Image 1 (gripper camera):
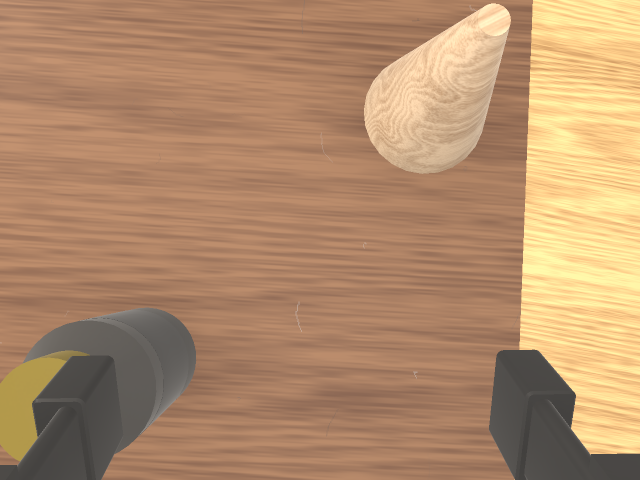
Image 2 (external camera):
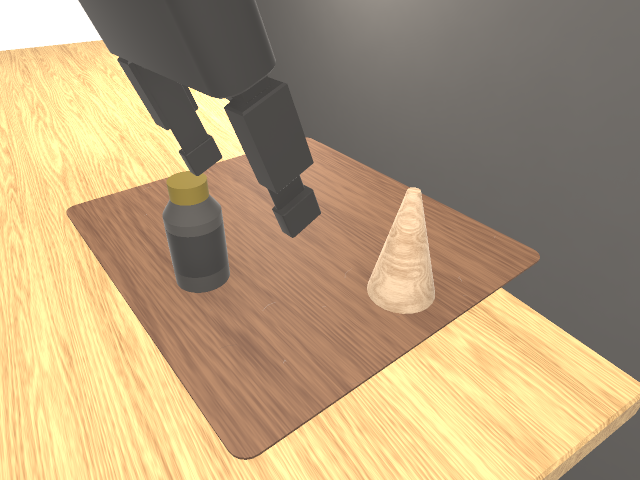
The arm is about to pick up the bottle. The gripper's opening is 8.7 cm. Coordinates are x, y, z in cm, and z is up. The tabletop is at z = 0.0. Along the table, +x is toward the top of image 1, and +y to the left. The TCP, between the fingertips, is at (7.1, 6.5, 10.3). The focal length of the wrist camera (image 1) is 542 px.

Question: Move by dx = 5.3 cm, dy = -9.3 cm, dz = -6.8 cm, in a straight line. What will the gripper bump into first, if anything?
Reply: Nothing
